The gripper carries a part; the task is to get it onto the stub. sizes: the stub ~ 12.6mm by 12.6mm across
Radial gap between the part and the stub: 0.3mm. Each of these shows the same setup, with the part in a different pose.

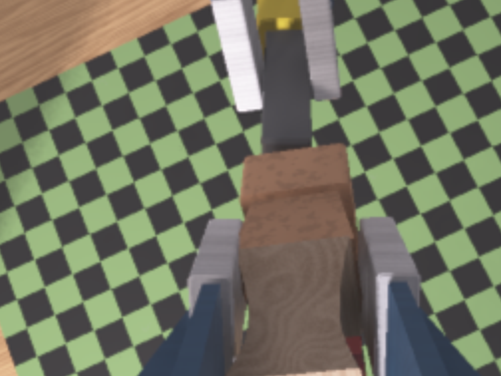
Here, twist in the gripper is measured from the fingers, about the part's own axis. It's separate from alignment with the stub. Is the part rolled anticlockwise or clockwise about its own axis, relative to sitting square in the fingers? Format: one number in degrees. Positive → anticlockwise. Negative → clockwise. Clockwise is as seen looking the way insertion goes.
9.3

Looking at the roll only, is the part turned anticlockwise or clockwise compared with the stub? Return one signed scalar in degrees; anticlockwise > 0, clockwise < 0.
9.5

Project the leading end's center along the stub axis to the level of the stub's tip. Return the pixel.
(301, 159)

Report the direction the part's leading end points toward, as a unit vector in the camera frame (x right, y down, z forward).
[0.01, -0.67, 0.74]

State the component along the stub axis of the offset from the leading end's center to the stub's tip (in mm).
10.8 mm

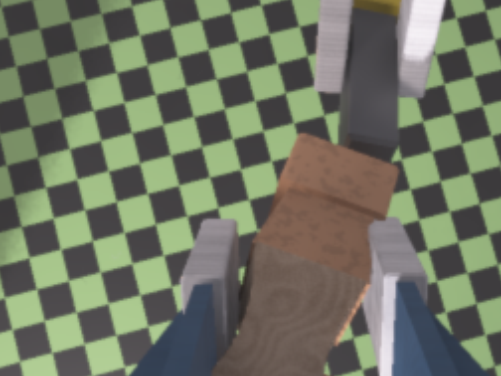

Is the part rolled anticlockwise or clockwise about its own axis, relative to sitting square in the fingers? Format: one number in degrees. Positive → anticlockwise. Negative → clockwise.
-12.2

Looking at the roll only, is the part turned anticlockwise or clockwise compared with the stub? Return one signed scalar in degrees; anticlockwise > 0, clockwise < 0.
-1.1

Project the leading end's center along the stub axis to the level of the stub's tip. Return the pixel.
(338, 156)

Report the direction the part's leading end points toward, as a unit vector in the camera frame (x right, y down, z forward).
[0.28, -0.75, 0.60]

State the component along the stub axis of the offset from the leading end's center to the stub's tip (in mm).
8.4 mm

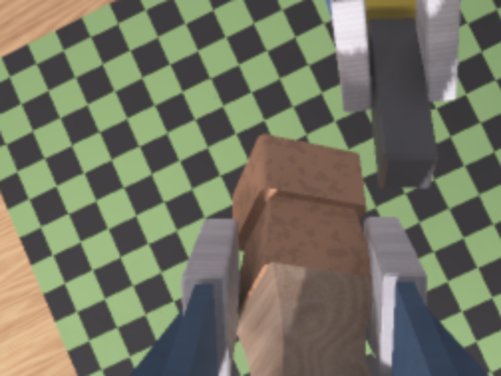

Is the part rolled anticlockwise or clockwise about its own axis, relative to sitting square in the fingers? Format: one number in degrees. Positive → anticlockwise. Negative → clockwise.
-19.5

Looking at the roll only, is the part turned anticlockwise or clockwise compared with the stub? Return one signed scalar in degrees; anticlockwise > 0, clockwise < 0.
-19.5

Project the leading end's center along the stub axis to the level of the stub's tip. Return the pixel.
(294, 170)

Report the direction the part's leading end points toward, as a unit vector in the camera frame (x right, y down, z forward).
[-0.05, -0.84, 0.55]

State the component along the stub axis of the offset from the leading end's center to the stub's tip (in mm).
1.6 mm

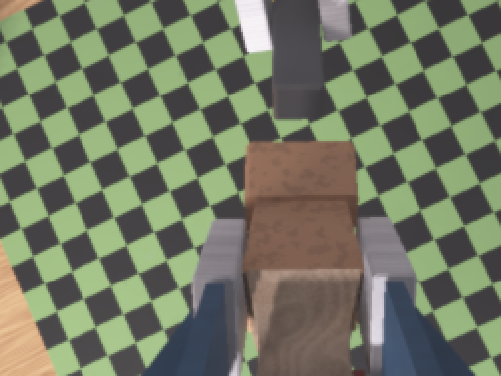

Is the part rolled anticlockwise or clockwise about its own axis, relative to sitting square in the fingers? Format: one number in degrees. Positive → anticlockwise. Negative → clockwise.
0.0

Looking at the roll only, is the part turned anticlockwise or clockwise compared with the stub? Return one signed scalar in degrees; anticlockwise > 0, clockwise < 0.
0.0

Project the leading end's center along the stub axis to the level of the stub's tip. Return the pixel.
(298, 105)

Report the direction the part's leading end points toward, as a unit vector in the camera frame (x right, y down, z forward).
[-0.01, -0.84, 0.55]

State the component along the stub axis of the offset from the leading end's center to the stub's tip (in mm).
22.8 mm

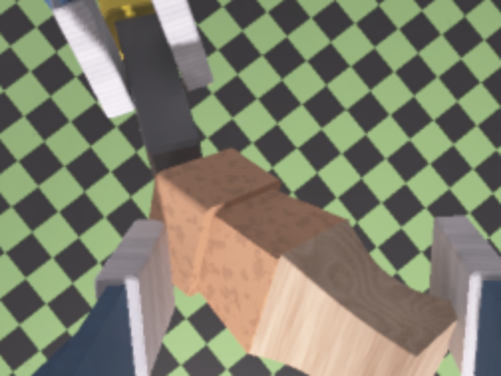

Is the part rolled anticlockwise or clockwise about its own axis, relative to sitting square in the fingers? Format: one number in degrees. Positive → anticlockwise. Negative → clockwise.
-22.9

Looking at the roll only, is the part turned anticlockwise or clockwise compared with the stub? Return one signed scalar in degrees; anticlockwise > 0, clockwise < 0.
-23.8

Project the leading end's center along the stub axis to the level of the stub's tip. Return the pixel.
(177, 165)

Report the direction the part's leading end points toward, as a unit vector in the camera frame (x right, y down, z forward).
[-0.74, -0.54, 0.39]

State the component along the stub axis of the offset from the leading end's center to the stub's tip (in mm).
11.6 mm

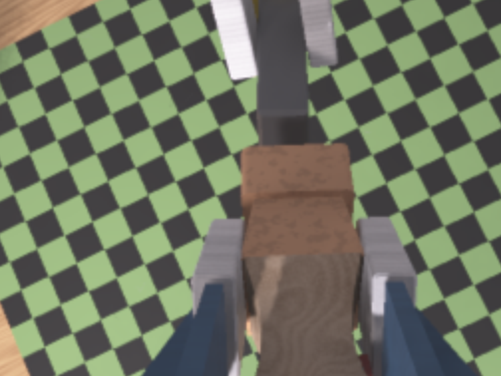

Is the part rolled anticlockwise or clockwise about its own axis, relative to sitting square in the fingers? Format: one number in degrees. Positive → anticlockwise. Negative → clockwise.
0.1

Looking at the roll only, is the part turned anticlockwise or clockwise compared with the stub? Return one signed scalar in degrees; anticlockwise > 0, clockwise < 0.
0.0

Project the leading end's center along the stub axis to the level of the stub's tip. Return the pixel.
(294, 142)

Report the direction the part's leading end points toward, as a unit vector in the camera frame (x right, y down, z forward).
[-0.04, -0.75, 0.65]

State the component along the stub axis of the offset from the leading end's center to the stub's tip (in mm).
13.3 mm

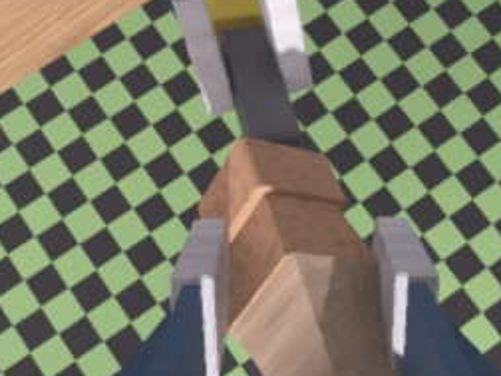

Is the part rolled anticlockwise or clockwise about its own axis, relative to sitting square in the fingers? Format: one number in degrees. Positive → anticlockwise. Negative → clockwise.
-30.8

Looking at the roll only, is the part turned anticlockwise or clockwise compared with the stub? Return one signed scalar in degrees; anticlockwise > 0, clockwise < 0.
-30.6

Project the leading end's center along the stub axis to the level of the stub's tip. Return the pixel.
(255, 159)

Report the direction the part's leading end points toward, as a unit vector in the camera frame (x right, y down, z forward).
[-0.29, -0.77, 0.57]

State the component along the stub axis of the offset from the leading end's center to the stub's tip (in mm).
8.1 mm

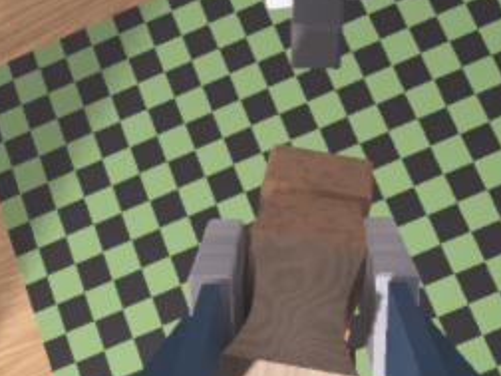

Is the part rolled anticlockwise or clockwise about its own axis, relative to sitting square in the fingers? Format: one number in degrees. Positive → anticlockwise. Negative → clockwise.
-7.9

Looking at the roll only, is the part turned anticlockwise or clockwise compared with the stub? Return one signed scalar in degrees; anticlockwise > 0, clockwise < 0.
-6.9

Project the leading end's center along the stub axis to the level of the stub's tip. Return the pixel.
(317, 110)

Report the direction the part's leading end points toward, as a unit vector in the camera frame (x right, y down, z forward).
[0.12, -0.64, 0.76]

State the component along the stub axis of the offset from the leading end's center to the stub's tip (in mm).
31.0 mm
